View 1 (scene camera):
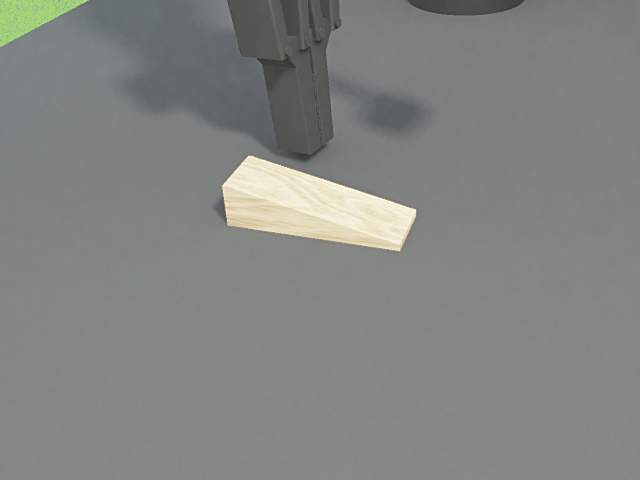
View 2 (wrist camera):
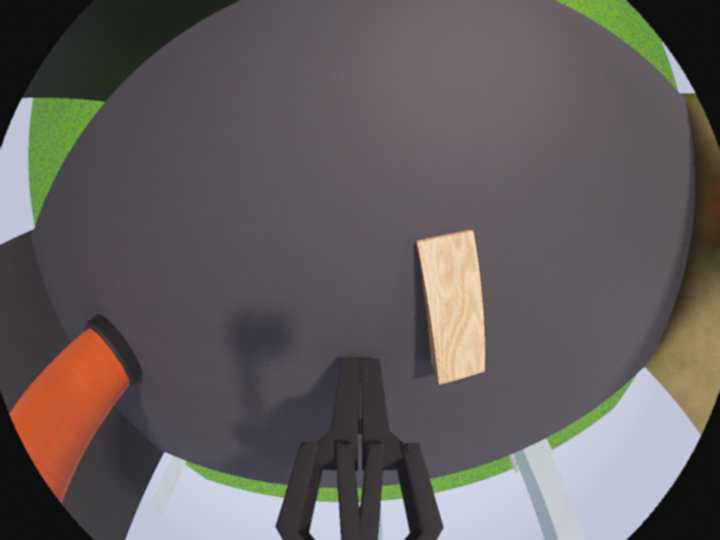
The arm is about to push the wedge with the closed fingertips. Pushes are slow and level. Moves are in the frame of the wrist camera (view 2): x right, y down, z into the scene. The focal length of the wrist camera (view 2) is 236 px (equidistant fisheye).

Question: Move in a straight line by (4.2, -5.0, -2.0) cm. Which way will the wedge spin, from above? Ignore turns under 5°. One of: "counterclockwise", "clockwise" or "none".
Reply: clockwise

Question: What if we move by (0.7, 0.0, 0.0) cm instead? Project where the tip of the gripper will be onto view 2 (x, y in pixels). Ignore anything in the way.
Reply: (371, 370)

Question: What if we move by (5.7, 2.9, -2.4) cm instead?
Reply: (459, 423)

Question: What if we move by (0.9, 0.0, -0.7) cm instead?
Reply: (376, 375)

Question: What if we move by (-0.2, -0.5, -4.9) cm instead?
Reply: (356, 407)

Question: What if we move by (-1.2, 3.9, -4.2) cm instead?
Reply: (337, 465)
